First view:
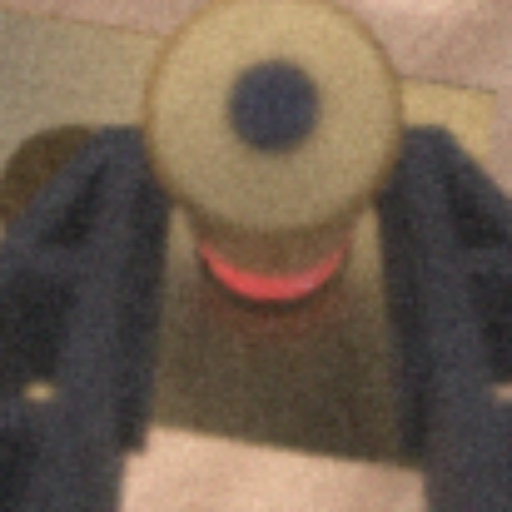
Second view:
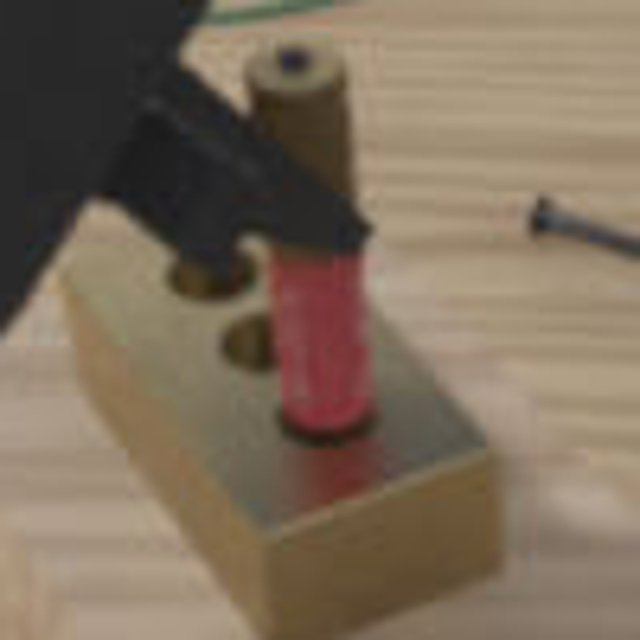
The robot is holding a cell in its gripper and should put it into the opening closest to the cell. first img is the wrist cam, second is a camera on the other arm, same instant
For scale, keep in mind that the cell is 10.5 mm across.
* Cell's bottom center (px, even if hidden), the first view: [273, 227]
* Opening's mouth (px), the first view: [273, 237]
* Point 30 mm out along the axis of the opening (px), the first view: [272, 179]
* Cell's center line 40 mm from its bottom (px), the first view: [273, 128]
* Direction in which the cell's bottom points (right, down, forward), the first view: [0.00, 0.26, 0.96]
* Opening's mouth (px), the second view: [326, 414]
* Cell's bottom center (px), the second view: [329, 401]
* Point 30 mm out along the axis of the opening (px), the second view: [303, 194]
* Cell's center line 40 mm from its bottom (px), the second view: [298, 99]
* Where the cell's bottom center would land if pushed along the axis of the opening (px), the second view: [331, 412]
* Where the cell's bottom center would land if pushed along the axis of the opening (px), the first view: [273, 230]
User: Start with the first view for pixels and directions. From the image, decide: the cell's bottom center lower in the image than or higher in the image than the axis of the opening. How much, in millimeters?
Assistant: Higher, 0.6 mm
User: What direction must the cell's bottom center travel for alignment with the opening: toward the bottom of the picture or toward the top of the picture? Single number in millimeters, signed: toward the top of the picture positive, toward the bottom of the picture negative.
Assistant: -0.6
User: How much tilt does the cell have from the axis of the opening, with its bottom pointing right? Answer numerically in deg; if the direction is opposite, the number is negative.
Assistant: 0
